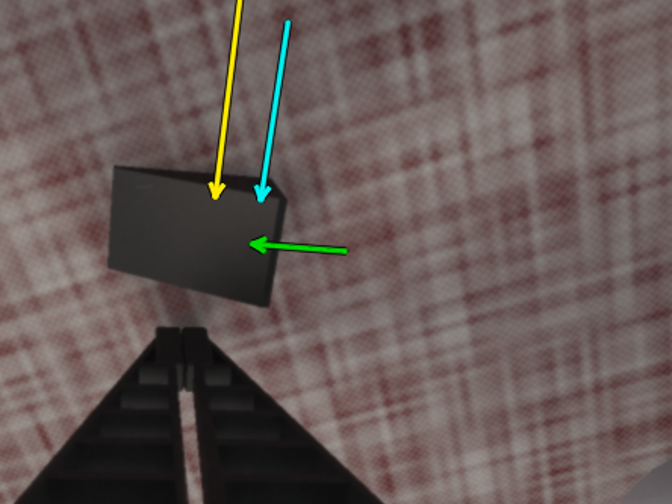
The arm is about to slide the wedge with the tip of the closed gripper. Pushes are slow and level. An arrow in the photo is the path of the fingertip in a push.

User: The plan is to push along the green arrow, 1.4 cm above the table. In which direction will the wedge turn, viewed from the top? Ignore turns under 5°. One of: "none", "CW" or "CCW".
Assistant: none

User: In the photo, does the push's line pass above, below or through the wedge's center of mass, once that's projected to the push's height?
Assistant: Through it

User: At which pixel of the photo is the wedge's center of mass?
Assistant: (208, 232)

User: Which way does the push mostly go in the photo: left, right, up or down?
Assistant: left

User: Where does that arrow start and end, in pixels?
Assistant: From (345, 251) to (252, 244)
